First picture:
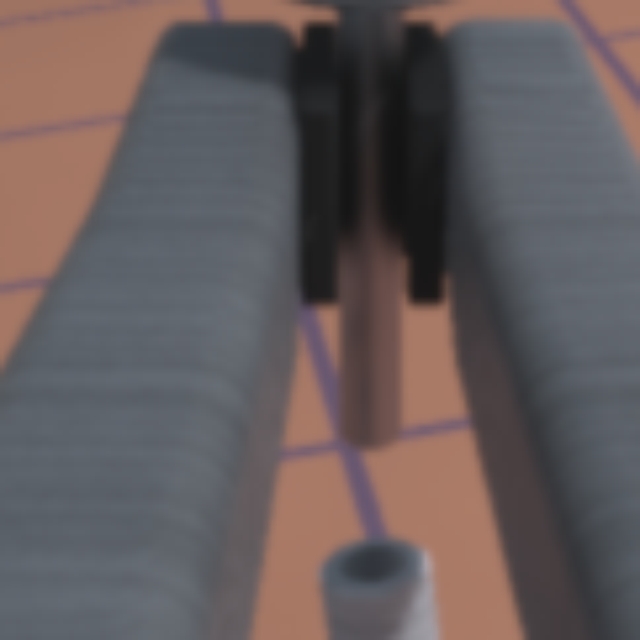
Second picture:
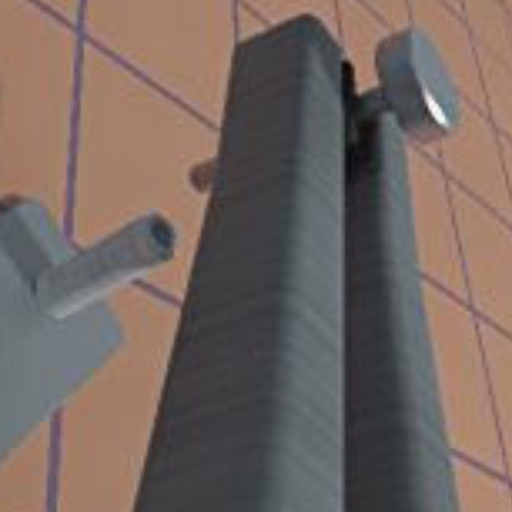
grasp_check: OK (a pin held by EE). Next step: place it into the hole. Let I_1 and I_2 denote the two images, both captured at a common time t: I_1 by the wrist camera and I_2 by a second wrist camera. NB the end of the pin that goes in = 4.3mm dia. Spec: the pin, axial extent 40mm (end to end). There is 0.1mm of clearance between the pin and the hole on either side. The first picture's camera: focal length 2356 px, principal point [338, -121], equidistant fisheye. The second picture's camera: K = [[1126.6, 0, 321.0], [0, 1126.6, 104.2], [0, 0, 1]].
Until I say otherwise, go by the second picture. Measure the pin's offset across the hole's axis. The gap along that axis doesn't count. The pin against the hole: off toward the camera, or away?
away
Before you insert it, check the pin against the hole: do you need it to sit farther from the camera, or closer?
Closer
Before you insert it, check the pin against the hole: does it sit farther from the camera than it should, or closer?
Farther
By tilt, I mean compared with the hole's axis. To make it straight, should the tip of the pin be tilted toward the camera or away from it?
The tip should be tilted 3° away from the camera.
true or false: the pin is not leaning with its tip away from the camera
true
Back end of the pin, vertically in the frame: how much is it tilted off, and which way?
6°, down
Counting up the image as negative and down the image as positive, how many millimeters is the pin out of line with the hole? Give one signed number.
-4 mm
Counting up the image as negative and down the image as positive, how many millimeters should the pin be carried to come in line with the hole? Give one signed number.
+4 mm
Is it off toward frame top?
Yes
